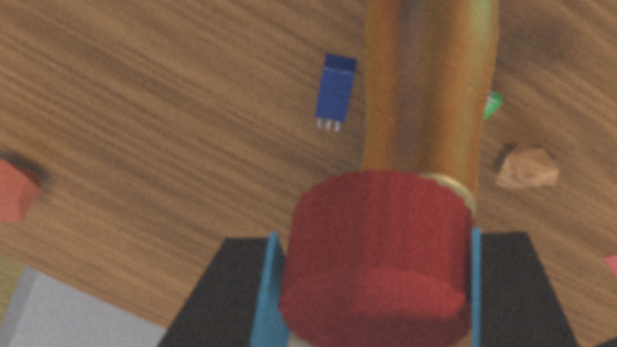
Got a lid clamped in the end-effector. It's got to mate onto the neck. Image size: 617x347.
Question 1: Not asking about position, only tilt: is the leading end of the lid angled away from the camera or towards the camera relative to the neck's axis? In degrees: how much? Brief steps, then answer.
If it were straight, the lid would be seen about 56° from end-on
It's seen about 55° from end-on
Its rear end leans 56 - 55 = 1° towards the camera, so its leading end points away from the camera
Final answer: 1° away

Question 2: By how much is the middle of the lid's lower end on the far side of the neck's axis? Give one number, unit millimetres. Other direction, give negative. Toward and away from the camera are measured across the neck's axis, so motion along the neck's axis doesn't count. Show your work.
Leading end at (383, 225), neck at (416, 209)
Gap along the axis ≈ 12.7 mm
Pushed straight on, it lands at (391, 163)
Its miss has a component of 43.3 px towards the camera
Scale that way ≈ 3.41 px/mm
Offset = 43.3 / 3.41 = 12.7 mm
Final answer: -12.7

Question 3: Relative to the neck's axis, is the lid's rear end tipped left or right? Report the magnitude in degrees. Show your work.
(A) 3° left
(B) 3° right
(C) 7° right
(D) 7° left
Leading end at (383, 225)
10 mm back along its center line: (379, 279)
If it were straight, that would be at (376, 280)
The difference has a component of 3.1 px right
At about 6.59 px/mm, that's 3.1 / 6.59 = 0.5 mm
Its rear end leans asin(0.5 / 10) = 3° that way, so its leading end points left
Final answer: B

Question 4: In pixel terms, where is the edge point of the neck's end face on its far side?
(412, 240)

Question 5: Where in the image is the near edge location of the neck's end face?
(421, 174)

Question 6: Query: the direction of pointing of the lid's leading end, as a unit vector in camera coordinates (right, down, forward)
[0.13, -0.69, 0.71]

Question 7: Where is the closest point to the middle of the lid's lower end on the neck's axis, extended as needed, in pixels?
(410, 269)
